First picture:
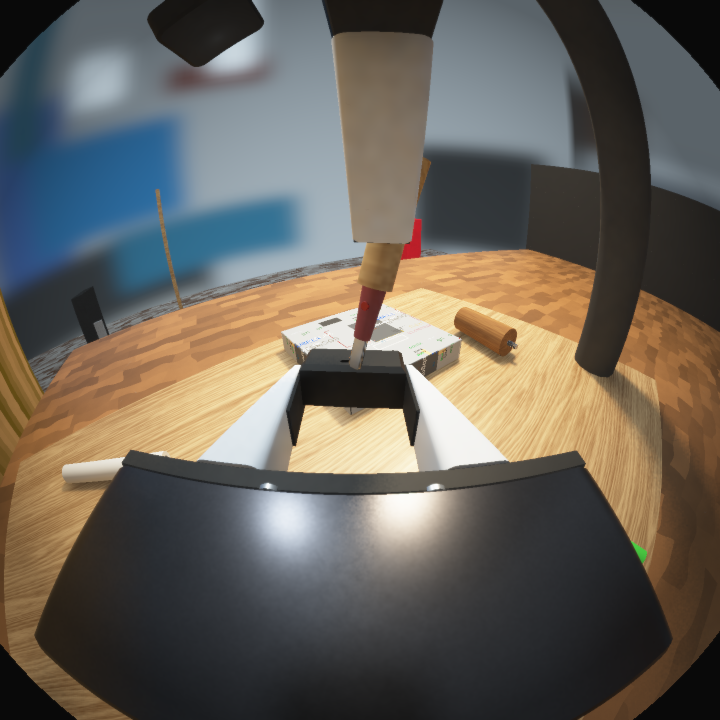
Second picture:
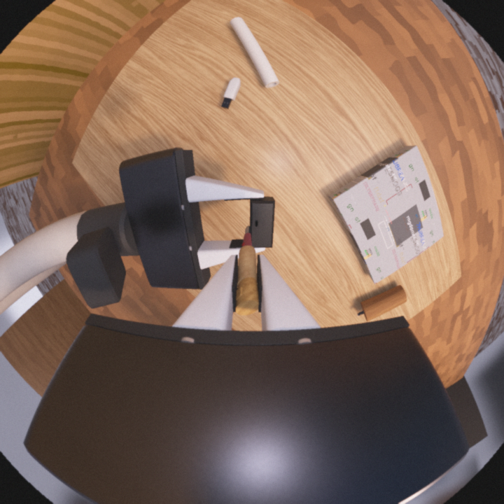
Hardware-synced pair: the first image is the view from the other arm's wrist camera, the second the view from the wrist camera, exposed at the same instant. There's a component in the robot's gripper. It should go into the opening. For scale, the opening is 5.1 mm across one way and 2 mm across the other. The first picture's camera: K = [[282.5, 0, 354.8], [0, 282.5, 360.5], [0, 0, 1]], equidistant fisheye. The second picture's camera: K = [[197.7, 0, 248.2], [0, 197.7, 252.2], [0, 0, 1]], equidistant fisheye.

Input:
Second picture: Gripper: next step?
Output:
Swing the component's back end 13 degrees toward the viewer, pivoting on its tip. Turn it 31 degrees anticlockwise, as seen from its back end. Shift the component 6.6 mm to the right and 2.6 mm toward the viewer. Then slide it straight in.

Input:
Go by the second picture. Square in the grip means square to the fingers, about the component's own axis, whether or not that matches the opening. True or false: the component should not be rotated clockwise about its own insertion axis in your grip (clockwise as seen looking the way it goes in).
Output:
True

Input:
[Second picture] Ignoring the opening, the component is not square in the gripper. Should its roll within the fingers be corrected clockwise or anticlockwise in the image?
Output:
Anticlockwise
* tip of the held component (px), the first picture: (354, 367)
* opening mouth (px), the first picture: (347, 361)
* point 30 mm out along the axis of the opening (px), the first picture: (346, 274)
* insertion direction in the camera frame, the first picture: [0.00, 0.91, 0.41]
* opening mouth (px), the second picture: (256, 223)
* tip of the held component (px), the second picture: (247, 227)
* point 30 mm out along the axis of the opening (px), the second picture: (258, 241)
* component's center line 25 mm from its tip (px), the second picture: (247, 250)
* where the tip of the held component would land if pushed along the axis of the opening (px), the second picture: (247, 226)
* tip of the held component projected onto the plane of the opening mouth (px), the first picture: (354, 369)

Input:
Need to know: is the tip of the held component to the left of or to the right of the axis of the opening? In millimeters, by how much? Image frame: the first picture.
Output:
right, 2.3 mm

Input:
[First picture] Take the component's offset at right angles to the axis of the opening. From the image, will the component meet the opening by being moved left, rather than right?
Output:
Yes
